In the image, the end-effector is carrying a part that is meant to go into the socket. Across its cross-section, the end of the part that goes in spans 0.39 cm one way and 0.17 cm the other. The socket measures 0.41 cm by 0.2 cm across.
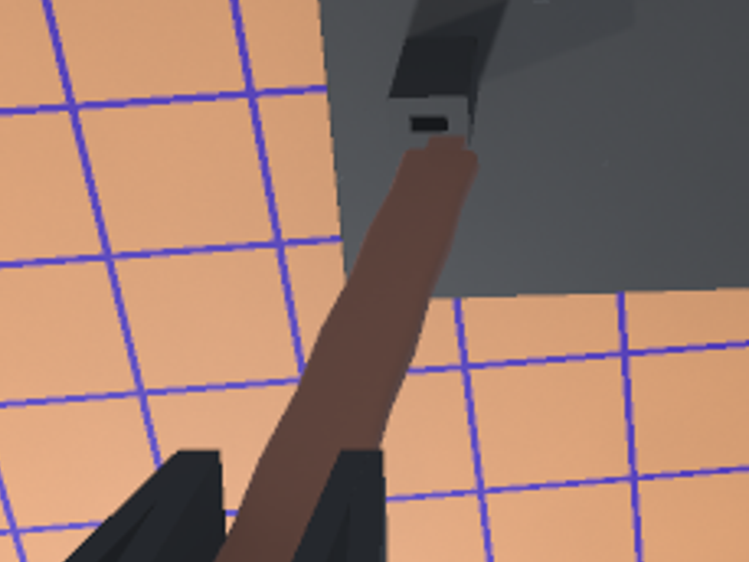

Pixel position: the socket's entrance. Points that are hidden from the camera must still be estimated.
(428, 124)

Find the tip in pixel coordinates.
(449, 141)

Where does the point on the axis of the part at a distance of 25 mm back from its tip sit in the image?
(396, 271)

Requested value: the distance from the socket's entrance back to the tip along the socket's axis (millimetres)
3.7 mm

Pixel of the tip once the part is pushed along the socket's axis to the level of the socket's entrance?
(452, 125)

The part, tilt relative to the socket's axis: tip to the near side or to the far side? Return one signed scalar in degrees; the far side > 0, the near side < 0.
1

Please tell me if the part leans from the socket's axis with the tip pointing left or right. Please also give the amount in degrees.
right, 6°

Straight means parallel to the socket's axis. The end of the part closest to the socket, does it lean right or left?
It leans right.

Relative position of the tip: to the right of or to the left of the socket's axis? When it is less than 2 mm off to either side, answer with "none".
right

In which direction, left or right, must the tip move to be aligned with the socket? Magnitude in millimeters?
left, 2.6 mm

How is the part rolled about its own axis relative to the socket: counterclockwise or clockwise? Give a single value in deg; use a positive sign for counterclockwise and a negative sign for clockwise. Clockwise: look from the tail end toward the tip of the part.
0

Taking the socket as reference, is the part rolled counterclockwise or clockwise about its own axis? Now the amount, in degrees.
0°
